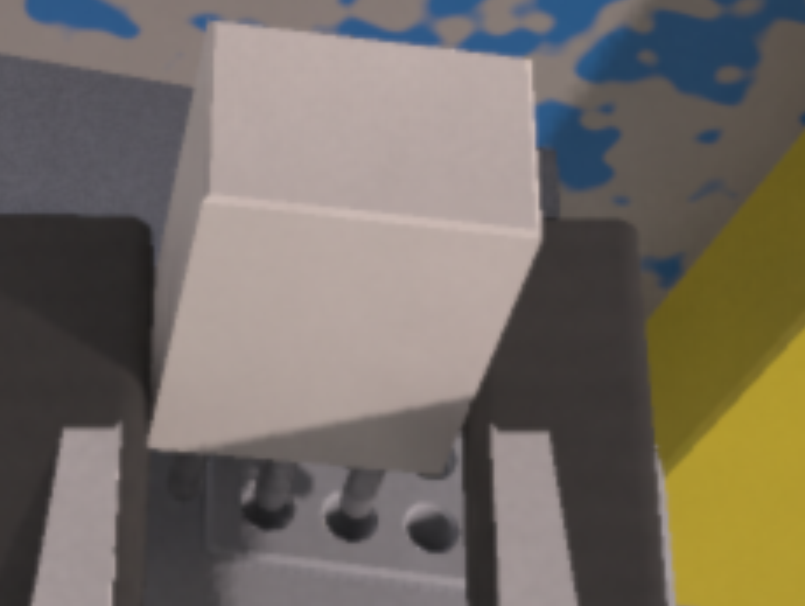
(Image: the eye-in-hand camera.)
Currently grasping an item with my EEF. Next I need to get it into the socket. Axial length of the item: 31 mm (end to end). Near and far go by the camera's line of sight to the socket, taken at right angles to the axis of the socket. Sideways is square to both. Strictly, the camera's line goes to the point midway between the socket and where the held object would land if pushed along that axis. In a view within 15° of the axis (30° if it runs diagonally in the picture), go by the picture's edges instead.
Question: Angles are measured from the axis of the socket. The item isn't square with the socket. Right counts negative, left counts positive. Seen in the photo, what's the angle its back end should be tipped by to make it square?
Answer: -4°
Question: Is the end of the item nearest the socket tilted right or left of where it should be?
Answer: right
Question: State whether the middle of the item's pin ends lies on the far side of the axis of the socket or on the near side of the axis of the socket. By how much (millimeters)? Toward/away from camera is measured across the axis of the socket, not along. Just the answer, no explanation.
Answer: Near side, 2 mm
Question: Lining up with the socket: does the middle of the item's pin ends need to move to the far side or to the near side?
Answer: Far side
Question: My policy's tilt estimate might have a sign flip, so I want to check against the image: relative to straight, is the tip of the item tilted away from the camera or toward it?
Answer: The tip is tilted away from the camera.
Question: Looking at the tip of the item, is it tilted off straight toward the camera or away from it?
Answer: Away
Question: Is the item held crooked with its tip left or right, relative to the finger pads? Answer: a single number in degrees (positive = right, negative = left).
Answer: -10
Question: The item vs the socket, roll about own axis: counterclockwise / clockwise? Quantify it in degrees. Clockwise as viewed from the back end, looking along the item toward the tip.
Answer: 0°
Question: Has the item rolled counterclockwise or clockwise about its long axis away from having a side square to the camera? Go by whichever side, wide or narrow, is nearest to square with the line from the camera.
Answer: Counterclockwise
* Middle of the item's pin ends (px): (270, 457)
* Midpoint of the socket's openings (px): (349, 479)
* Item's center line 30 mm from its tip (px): (368, 140)
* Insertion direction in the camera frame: [-0.26, 0.52, 0.81]
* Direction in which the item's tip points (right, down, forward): [-0.18, 0.53, 0.83]
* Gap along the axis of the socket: 2 mm
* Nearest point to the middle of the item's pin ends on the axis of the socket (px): (357, 465)
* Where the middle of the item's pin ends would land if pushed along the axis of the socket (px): (263, 472)
